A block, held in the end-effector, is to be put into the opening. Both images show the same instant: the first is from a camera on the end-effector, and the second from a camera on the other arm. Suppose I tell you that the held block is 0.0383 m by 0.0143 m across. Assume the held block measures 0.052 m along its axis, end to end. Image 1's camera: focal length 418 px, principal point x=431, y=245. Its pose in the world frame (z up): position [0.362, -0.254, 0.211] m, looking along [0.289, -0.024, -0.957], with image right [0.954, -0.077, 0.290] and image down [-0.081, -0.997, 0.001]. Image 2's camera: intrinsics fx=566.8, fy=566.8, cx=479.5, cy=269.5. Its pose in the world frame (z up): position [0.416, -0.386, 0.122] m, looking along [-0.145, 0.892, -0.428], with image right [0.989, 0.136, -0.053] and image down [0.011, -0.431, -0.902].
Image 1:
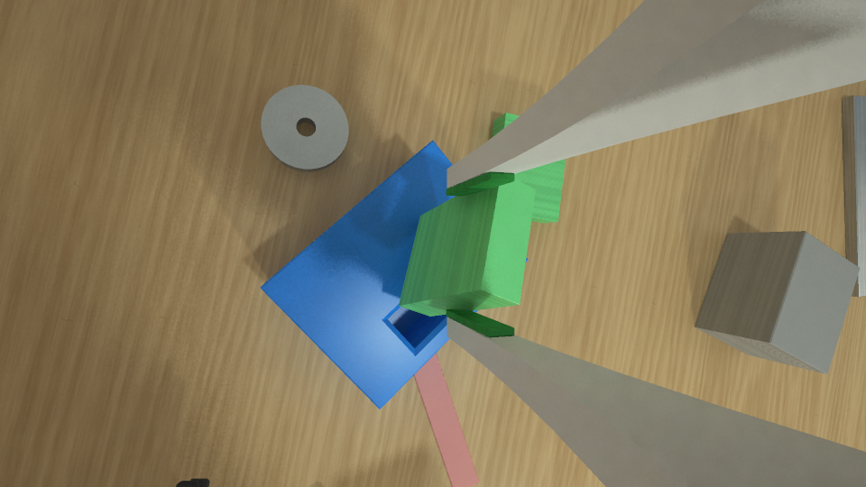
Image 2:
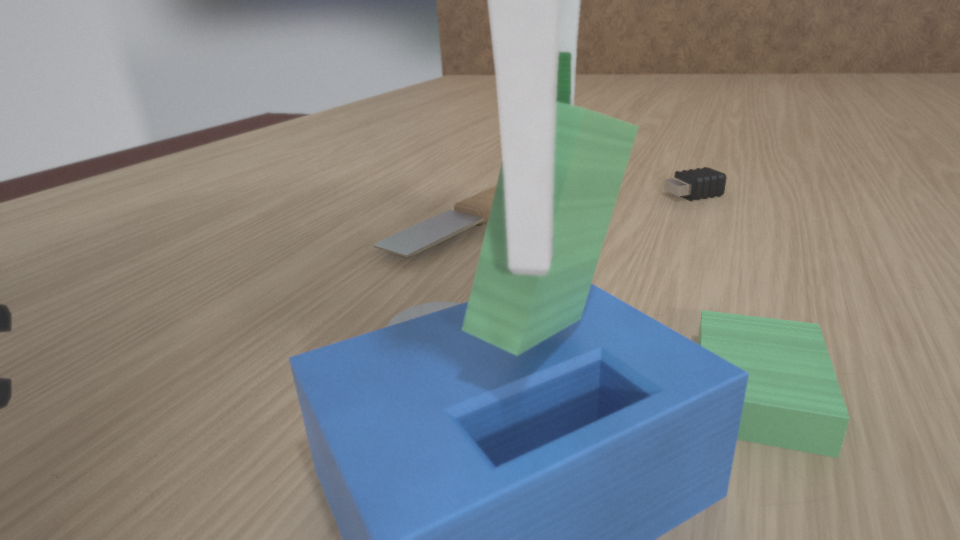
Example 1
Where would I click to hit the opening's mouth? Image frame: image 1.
x=437, y=300
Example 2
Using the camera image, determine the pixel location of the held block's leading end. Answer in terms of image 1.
x=425, y=265
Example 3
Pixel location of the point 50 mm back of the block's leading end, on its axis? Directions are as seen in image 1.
x=506, y=236
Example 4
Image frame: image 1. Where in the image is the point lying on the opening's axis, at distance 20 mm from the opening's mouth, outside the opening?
x=453, y=307
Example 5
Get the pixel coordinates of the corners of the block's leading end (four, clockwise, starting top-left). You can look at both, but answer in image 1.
x=420, y=215, x=448, y=228, x=430, y=316, x=398, y=305
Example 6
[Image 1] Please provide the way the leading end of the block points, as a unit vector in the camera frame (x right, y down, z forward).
[-0.50, 0.21, 0.84]
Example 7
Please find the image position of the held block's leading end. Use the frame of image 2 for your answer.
x=526, y=324
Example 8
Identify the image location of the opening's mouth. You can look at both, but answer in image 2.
x=554, y=399
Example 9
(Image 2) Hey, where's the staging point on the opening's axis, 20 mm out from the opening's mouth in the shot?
x=554, y=323
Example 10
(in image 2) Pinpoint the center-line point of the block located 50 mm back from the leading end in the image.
x=582, y=119
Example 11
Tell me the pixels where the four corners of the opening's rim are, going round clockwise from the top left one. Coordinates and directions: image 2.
x=454, y=411, x=600, y=352, x=651, y=388, x=495, y=459
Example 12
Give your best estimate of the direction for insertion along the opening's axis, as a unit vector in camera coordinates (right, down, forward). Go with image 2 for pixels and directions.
[0.05, 0.90, 0.43]
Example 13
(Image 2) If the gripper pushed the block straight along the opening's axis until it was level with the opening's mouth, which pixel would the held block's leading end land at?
x=527, y=357
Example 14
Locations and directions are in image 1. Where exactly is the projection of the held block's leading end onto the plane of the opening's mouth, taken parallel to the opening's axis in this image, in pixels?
x=418, y=264
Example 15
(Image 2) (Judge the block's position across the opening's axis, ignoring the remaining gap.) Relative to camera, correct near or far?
Near
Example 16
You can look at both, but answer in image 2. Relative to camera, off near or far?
Far
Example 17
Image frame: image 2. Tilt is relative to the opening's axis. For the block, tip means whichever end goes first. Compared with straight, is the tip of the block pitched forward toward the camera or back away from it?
The tip is pitched forward toward the camera.
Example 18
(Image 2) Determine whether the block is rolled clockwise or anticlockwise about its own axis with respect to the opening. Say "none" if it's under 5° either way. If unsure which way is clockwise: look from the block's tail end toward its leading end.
Anticlockwise
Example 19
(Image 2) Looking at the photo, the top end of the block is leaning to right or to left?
right
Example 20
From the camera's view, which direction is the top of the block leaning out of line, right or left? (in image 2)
Right
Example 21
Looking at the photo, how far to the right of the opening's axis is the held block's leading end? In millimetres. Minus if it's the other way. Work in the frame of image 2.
-6.3
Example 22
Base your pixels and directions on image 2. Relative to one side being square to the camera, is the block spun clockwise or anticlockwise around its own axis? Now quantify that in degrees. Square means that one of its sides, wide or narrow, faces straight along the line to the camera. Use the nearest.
Clockwise, 21.0°
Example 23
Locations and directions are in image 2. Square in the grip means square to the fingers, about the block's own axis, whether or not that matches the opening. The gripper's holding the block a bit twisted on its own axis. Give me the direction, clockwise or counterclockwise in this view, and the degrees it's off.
Clockwise, 20.9°
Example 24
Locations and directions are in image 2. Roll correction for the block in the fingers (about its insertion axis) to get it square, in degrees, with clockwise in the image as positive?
-20.9°
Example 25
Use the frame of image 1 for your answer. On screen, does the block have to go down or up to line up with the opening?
Down
